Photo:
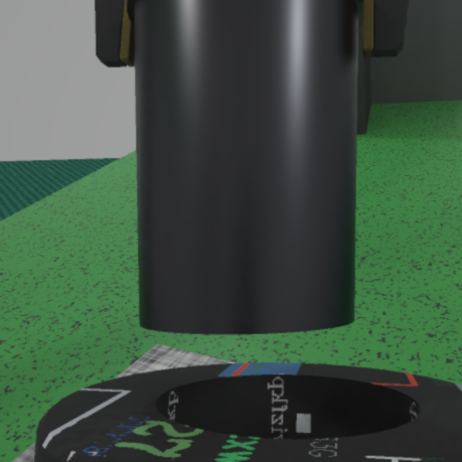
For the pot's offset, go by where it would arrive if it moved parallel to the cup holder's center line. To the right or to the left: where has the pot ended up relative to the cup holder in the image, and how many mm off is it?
To the left, 8.7 mm

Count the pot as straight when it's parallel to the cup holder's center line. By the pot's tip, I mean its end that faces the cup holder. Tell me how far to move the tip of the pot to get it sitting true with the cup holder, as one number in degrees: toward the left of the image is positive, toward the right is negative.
2°

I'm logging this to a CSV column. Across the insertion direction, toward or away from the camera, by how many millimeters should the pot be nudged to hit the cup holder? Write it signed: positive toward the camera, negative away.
2.0
